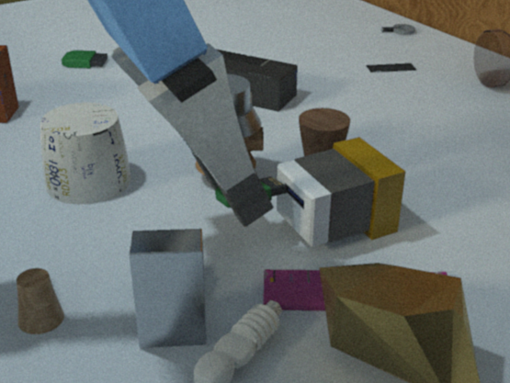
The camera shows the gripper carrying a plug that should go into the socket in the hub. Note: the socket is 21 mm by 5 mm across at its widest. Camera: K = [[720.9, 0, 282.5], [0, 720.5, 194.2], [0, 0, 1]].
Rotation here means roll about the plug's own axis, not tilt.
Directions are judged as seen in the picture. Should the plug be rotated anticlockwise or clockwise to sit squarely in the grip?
clockwise
